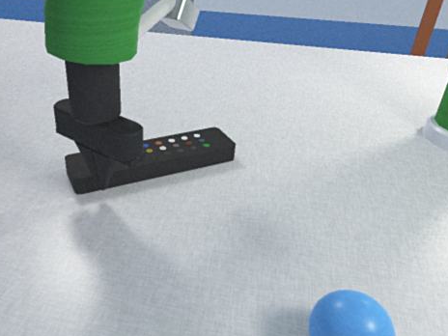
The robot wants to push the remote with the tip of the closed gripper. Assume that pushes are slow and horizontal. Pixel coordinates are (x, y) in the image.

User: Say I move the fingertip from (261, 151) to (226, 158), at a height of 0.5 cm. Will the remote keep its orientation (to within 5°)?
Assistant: Yes
